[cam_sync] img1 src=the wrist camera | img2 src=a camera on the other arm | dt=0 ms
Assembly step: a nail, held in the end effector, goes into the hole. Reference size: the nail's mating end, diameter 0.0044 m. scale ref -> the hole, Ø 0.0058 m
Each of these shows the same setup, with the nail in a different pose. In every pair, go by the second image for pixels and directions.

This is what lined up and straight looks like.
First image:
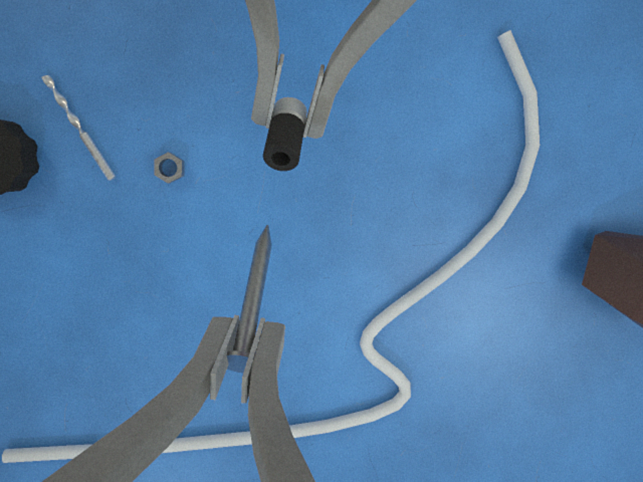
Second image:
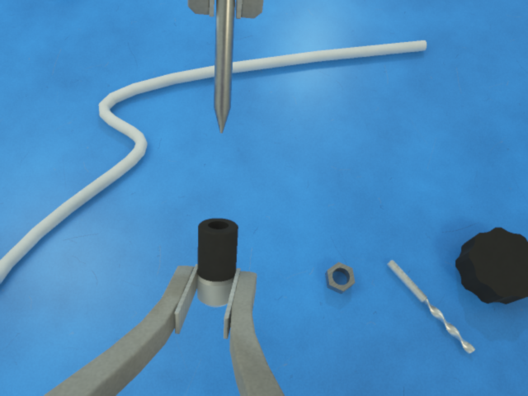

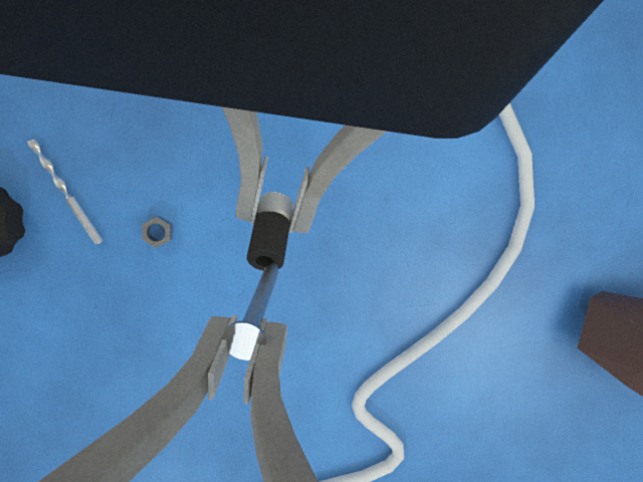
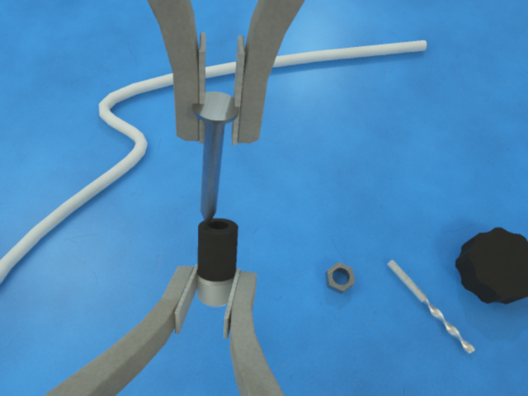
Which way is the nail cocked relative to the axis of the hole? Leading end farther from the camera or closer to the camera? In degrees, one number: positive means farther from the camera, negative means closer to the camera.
29

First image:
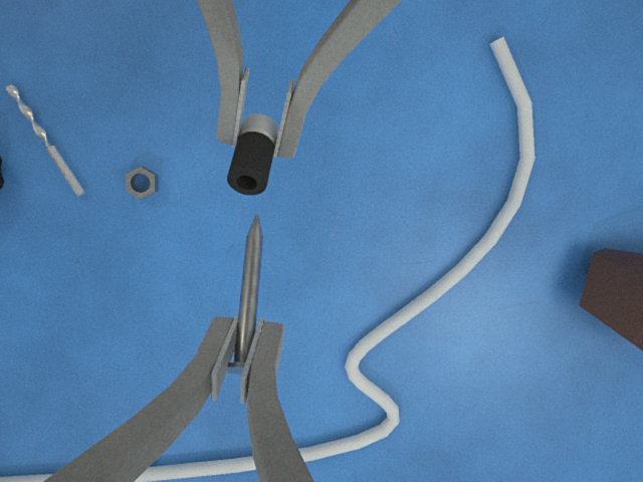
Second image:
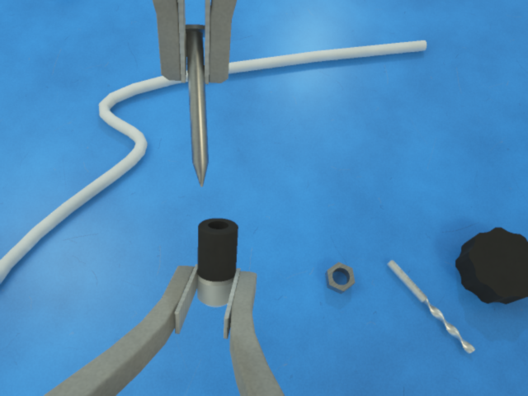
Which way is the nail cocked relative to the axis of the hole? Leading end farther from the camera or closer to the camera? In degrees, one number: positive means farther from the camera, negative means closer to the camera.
-12
